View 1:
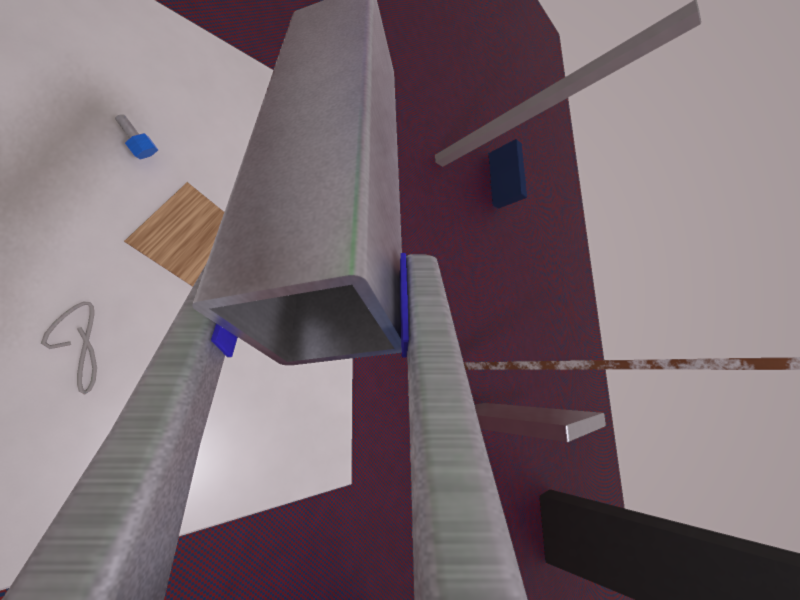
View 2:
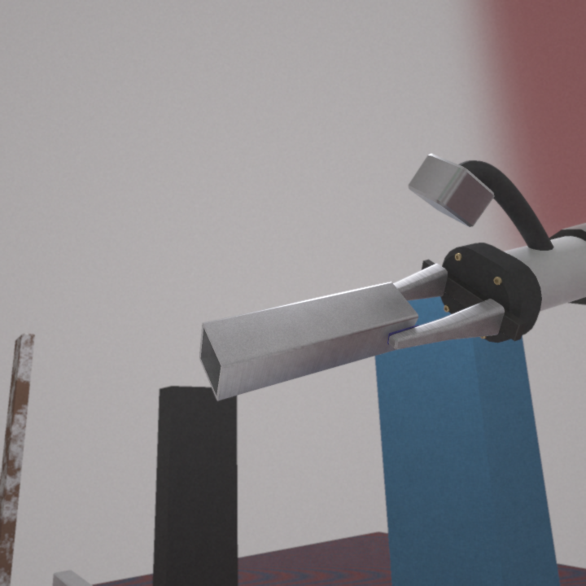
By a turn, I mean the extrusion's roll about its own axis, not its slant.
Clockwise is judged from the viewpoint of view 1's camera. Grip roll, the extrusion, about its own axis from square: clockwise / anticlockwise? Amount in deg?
15° anticlockwise
